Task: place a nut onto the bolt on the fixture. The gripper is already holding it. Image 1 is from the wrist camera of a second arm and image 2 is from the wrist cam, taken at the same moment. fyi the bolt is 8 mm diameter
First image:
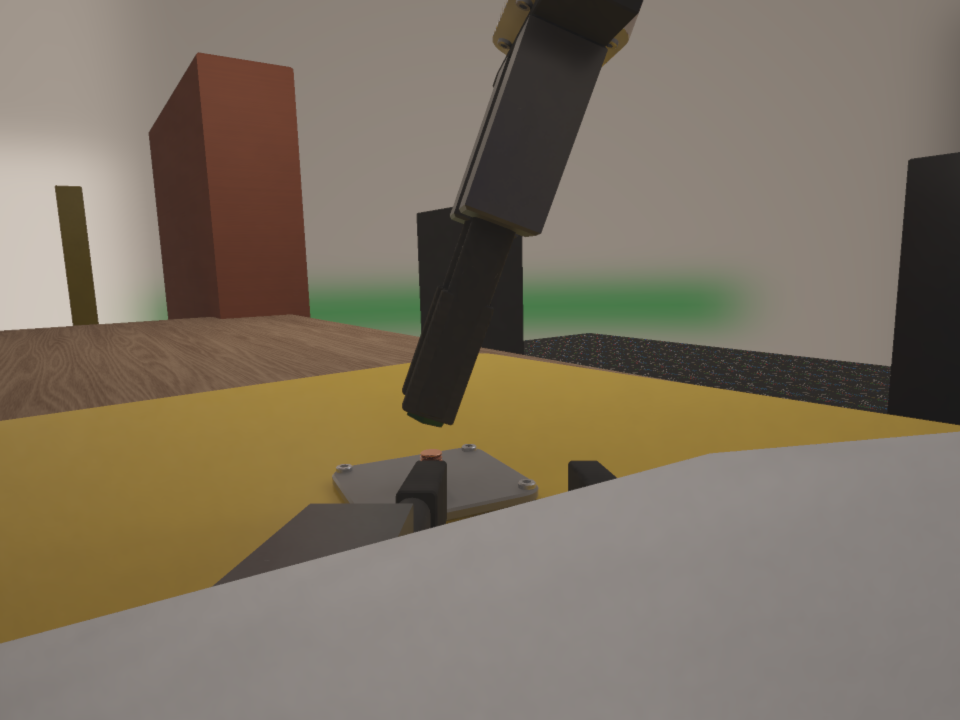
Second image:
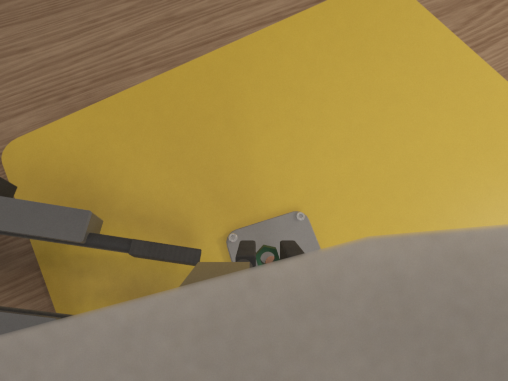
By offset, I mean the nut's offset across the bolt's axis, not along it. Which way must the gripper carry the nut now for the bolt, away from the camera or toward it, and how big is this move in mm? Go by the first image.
Away from the camera, 3.7 mm.
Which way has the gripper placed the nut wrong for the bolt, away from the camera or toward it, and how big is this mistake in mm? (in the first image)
Toward the camera, 3.7 mm.
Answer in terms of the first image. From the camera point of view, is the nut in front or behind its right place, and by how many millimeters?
In front, 3.7 mm
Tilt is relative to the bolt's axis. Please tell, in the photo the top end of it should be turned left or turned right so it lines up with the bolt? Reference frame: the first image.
left
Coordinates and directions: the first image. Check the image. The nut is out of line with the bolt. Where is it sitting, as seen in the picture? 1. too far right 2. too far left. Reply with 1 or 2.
2
